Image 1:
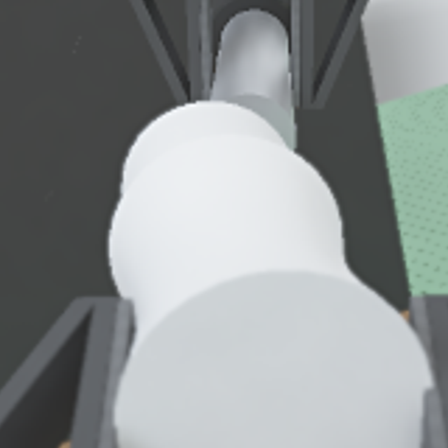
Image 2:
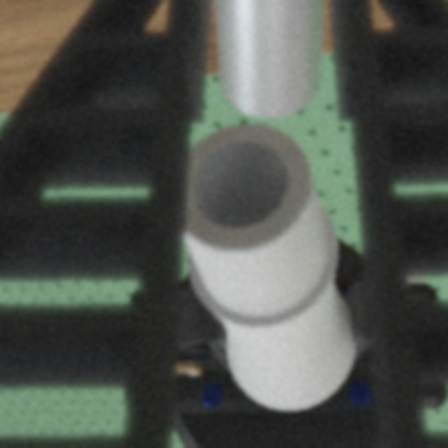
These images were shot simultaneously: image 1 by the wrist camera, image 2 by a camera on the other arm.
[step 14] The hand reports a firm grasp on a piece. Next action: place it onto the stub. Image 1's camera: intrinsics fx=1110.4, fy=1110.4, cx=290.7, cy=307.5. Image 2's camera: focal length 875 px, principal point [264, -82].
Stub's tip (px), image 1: [249, 139]
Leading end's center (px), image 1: [209, 186]
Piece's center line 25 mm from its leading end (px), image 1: [235, 274]
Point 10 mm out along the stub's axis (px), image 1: [248, 163]
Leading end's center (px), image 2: [241, 183]
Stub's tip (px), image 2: [270, 75]
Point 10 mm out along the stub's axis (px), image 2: [271, 124]
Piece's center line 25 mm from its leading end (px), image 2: [268, 270]
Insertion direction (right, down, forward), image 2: [-0.01, -0.73, -0.68]
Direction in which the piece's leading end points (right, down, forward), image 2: [-0.15, -0.73, -0.67]
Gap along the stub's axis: 21.8 mm
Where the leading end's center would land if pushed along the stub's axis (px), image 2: [235, 84]
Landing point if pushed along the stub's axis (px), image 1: [217, 130]
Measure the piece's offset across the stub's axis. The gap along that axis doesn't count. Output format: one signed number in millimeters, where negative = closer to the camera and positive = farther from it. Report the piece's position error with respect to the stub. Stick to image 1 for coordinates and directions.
-0.7
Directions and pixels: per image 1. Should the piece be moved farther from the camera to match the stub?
Yes
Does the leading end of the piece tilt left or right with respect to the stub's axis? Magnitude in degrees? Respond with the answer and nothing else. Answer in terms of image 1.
8 degrees left
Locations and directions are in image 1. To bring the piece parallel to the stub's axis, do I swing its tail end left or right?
Left
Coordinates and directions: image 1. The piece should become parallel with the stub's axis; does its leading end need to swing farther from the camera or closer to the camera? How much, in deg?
1 degree closer
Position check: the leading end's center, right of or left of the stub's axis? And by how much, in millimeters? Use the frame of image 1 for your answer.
4.2 mm left
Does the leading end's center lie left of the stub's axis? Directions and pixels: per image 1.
Yes
